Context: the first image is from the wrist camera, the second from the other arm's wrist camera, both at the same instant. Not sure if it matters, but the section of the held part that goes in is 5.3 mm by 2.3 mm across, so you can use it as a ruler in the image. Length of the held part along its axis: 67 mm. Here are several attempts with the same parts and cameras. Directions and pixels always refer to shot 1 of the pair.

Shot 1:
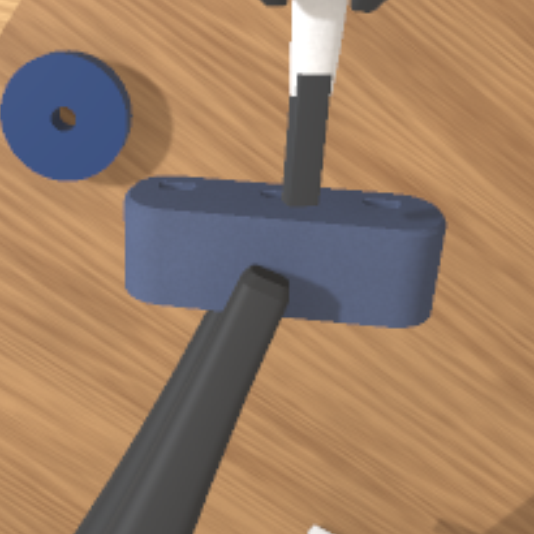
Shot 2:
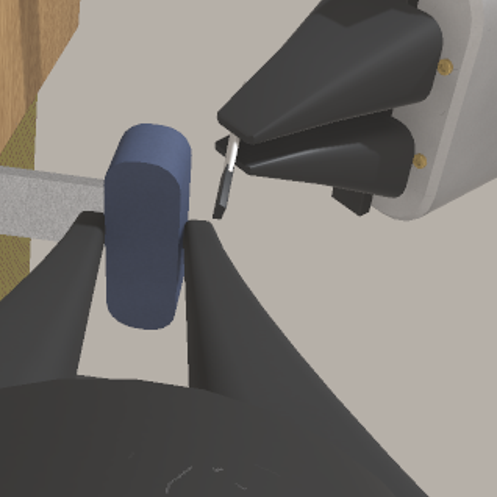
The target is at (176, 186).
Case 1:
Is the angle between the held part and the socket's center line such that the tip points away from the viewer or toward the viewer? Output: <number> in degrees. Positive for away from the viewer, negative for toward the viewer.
0
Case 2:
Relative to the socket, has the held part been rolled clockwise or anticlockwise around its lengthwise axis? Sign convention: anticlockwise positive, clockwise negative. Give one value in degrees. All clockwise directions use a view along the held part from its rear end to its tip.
16
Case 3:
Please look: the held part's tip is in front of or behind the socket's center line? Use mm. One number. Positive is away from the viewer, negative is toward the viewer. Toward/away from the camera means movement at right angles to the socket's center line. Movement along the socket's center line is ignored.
-20.3
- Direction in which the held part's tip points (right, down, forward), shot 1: [-0.04, 0.90, 0.43]

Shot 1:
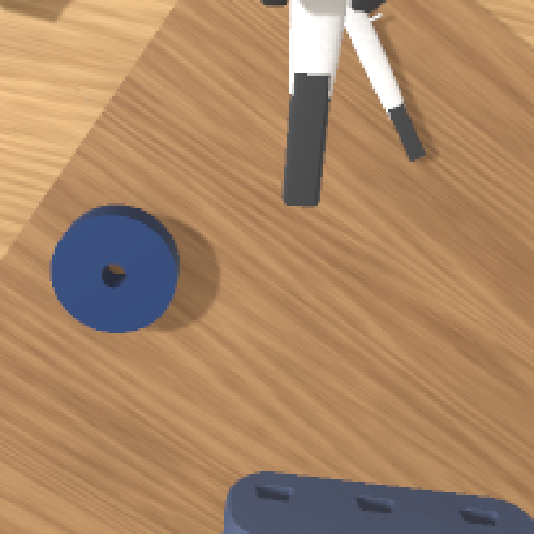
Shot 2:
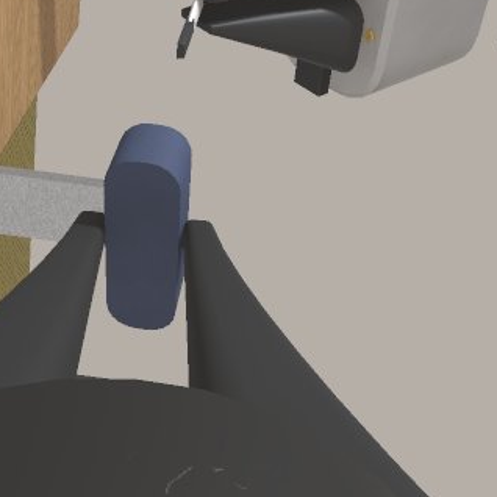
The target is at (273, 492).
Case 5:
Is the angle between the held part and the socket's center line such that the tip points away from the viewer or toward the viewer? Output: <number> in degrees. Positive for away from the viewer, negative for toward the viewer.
0
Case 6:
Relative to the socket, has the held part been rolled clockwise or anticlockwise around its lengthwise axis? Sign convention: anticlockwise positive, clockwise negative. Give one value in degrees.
0
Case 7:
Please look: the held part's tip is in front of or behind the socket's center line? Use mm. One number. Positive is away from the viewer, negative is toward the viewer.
0.0
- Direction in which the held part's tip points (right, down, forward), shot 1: [-0.04, 0.90, 0.43]

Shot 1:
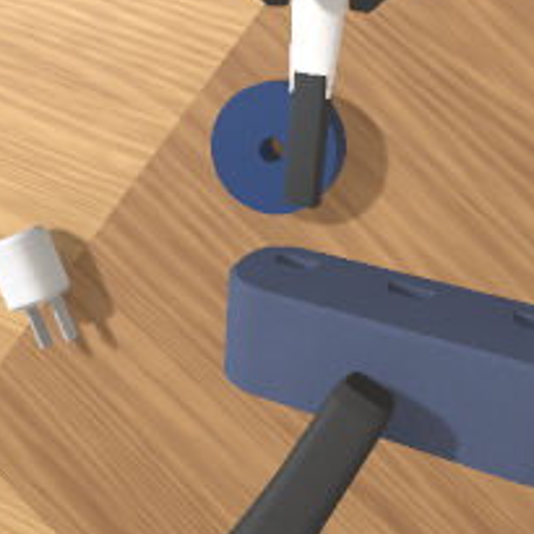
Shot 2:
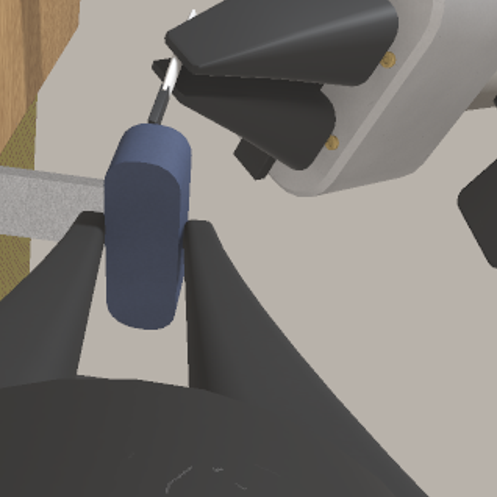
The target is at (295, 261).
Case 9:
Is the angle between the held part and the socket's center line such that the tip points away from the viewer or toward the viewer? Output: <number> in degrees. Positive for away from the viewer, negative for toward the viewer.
0
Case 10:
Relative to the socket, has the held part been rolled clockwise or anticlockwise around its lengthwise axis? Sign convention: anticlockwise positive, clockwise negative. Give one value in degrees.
0
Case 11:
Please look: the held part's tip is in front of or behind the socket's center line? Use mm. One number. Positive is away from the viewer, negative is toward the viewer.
0.0
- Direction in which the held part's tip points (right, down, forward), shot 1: [-0.04, 0.90, 0.43]

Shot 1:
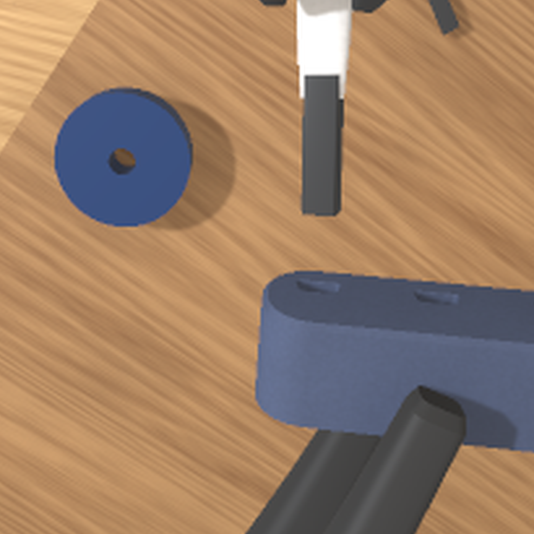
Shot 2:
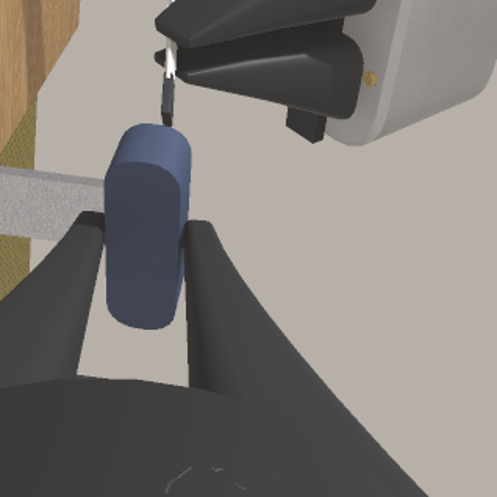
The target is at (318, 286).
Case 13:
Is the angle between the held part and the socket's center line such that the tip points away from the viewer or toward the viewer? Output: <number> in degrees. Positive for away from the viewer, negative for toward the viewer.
-8
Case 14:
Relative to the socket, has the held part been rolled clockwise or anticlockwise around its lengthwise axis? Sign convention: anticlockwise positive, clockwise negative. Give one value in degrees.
-10
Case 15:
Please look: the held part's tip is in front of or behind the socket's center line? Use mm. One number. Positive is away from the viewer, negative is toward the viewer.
-3.0
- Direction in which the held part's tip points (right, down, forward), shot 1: [0.01, 0.96, 0.29]

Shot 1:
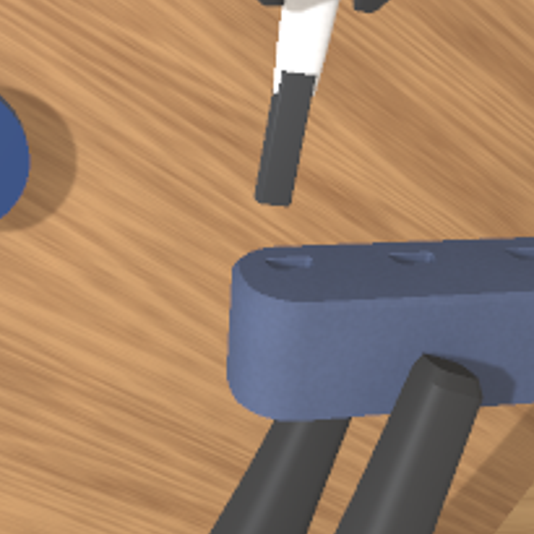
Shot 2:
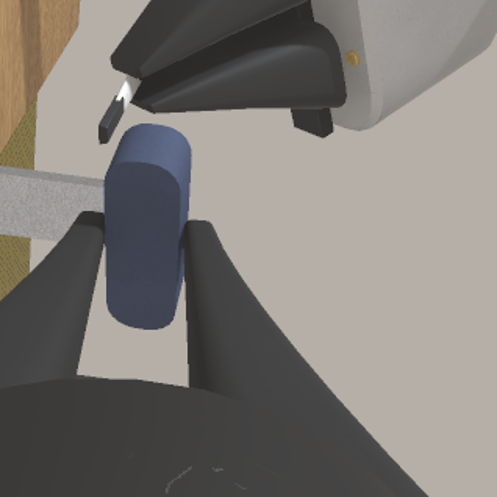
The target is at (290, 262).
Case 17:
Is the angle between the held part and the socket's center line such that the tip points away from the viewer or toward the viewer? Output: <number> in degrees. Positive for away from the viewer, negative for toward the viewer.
-2
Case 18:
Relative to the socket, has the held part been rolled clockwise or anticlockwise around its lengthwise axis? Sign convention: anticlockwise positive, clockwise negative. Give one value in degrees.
-3
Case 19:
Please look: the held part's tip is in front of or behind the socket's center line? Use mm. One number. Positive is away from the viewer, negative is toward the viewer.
10.8
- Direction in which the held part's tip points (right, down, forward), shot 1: [-0.15, 0.90, 0.41]
